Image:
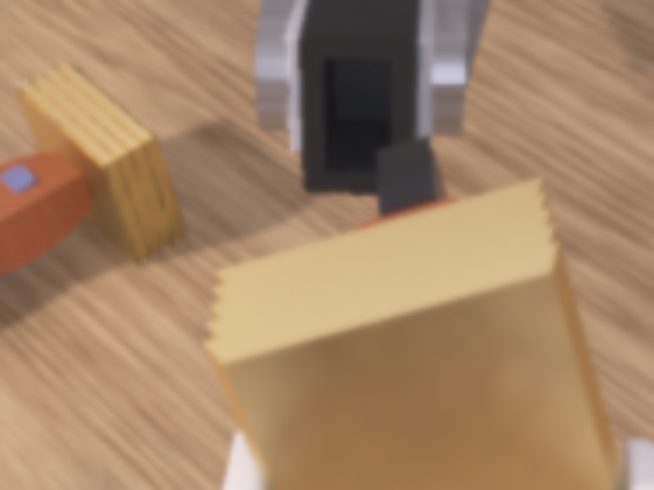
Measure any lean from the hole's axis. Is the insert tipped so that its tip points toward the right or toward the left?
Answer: Its tip points toward the left.
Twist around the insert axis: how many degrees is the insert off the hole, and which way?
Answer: 17.5°, counterclockwise
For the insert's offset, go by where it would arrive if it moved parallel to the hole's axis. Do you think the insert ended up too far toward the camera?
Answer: No
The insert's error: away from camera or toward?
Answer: Away from the camera.
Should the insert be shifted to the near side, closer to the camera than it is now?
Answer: Yes
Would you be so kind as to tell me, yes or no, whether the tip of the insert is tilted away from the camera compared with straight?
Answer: Yes
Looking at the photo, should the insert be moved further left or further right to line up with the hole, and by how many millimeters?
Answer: Further left, 10.4 mm
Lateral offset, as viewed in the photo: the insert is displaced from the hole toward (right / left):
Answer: Right
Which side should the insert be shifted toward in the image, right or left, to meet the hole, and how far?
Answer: Left, 10.4 mm
